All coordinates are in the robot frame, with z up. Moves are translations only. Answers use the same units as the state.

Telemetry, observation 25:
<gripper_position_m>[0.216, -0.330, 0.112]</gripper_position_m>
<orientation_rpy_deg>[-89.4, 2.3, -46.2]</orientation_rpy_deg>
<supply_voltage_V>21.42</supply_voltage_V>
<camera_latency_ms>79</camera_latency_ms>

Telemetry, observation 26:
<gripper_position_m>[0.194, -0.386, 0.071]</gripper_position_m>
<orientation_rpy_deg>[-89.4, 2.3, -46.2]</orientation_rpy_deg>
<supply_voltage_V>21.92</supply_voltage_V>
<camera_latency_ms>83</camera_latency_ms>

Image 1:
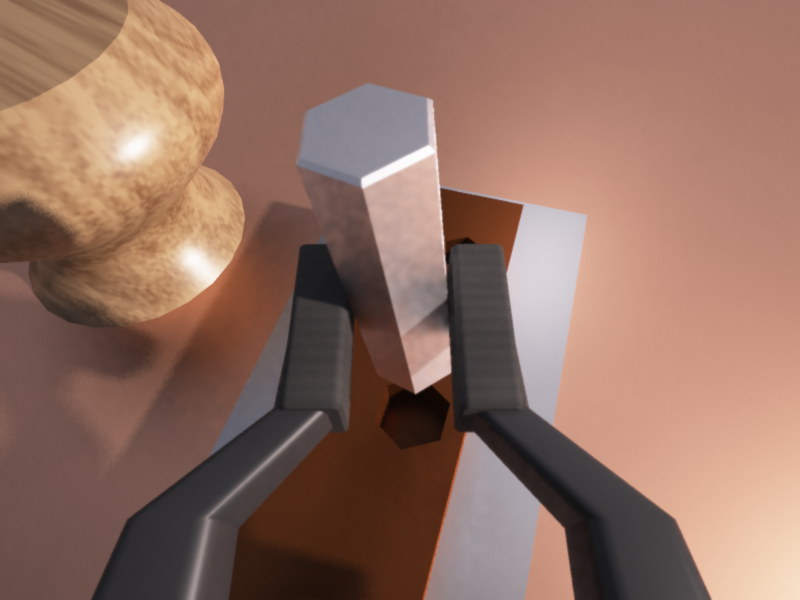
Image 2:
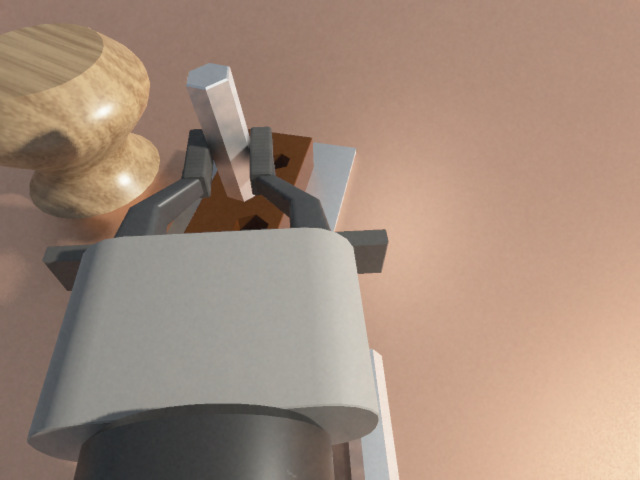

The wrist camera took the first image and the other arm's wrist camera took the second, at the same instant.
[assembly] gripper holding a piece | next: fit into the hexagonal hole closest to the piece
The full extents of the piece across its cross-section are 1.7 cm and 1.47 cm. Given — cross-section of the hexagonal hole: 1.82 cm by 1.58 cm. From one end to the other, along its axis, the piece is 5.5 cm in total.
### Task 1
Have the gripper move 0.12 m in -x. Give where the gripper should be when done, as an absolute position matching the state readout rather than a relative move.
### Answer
[0.074, -0.386, 0.071]
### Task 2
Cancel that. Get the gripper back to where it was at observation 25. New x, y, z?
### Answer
[0.216, -0.330, 0.112]
